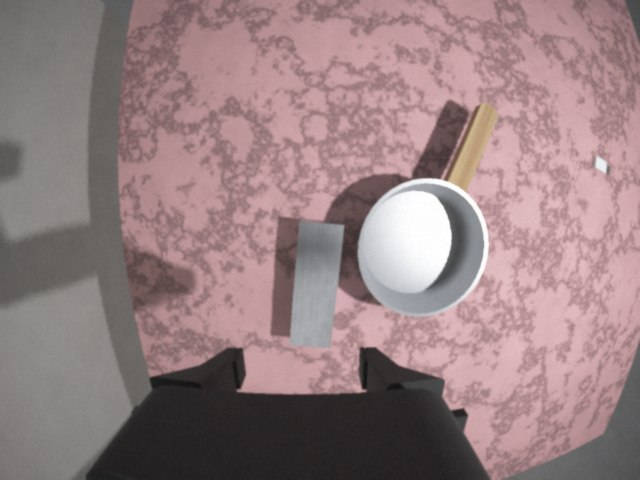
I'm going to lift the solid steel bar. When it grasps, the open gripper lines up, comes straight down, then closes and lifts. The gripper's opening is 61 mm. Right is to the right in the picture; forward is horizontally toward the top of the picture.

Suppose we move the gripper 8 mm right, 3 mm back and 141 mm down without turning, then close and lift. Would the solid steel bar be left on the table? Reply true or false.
true

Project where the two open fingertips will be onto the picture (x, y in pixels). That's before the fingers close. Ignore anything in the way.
(284, 290) and (348, 289)

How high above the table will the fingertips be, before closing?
34 mm

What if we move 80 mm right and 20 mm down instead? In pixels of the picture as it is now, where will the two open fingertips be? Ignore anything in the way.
(386, 344) and (476, 335)

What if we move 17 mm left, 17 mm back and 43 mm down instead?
(236, 349) and (325, 350)

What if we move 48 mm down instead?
(259, 326) and (350, 325)

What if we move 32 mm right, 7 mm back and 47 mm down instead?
(307, 337) and (395, 333)
